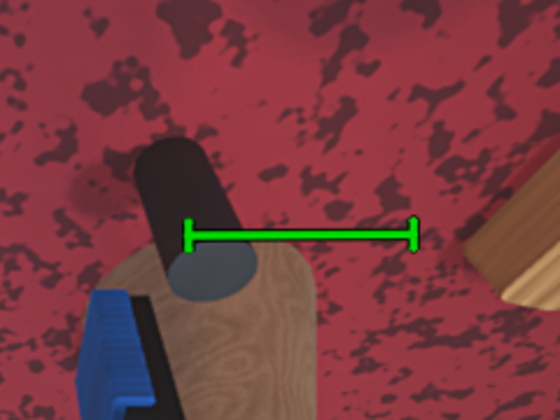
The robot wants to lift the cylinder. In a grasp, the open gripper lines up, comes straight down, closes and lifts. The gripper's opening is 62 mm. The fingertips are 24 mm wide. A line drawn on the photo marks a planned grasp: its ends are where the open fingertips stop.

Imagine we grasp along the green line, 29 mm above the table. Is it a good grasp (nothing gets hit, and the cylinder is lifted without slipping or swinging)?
No.
